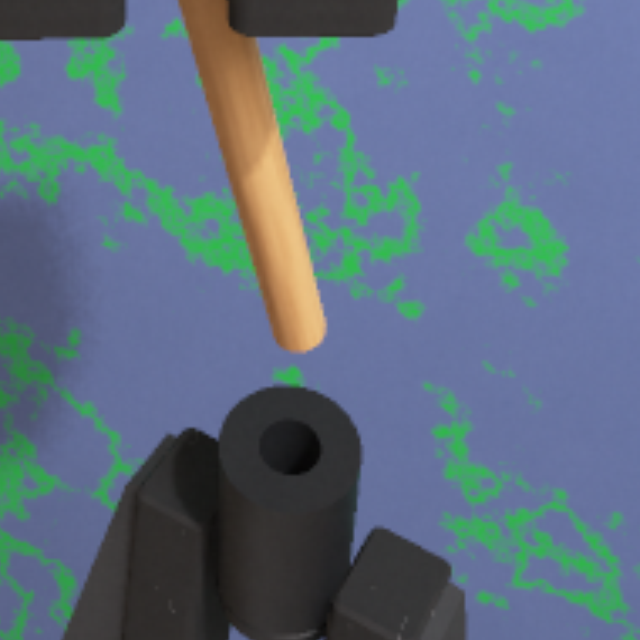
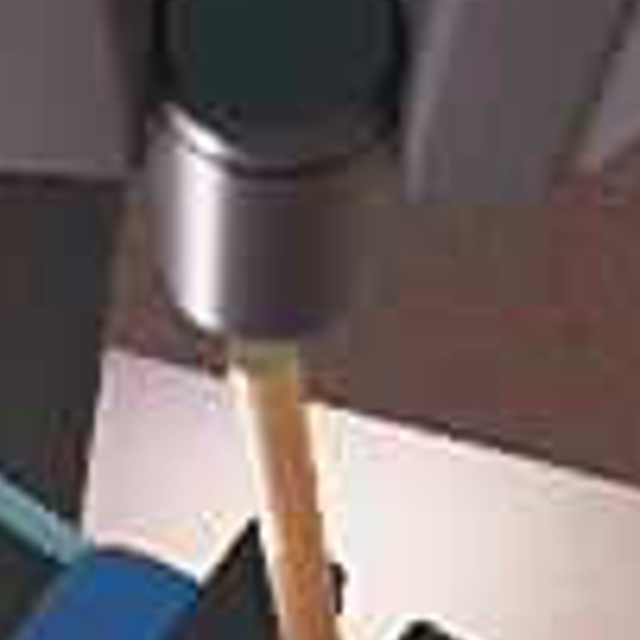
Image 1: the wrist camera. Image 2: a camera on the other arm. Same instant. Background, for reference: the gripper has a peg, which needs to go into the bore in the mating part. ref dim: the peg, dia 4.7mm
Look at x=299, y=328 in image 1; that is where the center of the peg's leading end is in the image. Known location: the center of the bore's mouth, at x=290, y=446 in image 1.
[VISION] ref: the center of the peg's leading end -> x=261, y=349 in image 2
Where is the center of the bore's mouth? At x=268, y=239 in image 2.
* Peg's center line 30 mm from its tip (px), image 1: x=238, y=96
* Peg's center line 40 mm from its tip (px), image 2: x=309, y=627
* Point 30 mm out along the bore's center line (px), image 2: x=258, y=427
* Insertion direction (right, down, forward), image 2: [0.03, -0.46, -0.89]
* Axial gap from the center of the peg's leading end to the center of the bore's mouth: 17 mm
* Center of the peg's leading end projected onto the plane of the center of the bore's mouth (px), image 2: x=267, y=235
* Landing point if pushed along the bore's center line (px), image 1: x=291, y=445
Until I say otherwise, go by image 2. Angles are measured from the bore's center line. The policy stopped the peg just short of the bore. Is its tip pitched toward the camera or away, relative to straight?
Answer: Its tip is pitched away from the camera.
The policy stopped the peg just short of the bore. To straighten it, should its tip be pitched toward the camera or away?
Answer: Its tip should be pitched toward the camera.
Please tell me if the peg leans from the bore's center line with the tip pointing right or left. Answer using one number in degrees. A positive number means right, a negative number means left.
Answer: -7
